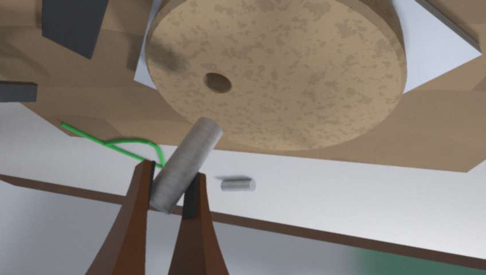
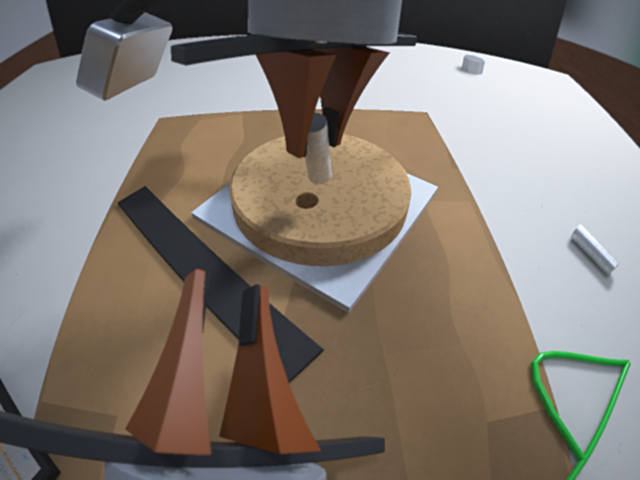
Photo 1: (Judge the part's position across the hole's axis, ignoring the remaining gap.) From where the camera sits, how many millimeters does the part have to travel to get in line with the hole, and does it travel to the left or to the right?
2.5 mm, to the left
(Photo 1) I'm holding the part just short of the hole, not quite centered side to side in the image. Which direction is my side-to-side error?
Rightward.
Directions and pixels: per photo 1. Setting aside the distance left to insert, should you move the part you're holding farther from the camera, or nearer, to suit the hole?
Nearer
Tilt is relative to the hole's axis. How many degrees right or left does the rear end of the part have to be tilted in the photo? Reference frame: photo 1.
17° right.
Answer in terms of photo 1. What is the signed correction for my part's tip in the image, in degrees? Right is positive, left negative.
-17°
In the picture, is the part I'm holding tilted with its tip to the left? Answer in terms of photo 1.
No
